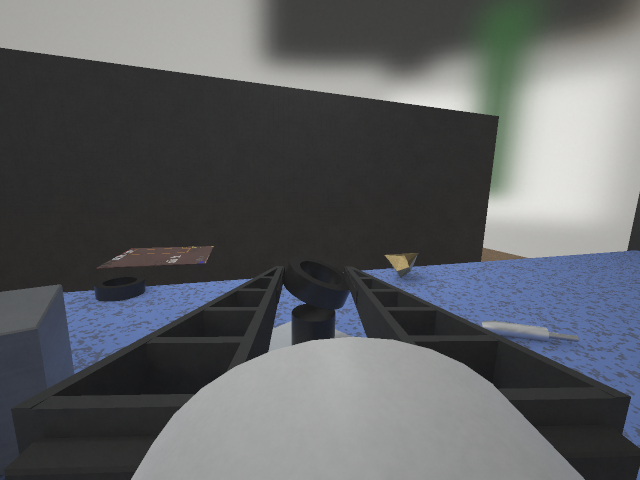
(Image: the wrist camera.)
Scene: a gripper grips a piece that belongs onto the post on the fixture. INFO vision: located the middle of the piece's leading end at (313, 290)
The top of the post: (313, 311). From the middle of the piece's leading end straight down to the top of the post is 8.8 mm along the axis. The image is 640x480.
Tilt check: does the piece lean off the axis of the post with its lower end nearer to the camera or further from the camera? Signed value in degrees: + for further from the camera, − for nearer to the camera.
5
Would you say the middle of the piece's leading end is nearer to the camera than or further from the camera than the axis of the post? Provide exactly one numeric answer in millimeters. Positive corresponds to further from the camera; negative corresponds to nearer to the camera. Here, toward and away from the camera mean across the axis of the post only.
8.8
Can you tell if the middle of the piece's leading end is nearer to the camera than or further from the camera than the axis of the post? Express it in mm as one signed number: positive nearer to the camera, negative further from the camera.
-8.8
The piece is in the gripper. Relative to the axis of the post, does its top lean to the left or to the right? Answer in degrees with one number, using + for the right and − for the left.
20
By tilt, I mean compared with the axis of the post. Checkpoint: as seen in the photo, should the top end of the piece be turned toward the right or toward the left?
left
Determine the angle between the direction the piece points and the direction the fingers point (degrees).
84 degrees
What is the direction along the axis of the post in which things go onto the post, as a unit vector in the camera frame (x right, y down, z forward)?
[-0.02, 0.98, 0.17]
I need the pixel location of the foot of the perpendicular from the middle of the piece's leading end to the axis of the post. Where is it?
(313, 296)
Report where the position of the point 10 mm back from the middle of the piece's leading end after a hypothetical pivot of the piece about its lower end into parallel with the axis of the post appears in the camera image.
(314, 273)
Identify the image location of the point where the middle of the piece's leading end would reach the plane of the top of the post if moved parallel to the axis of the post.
(313, 305)
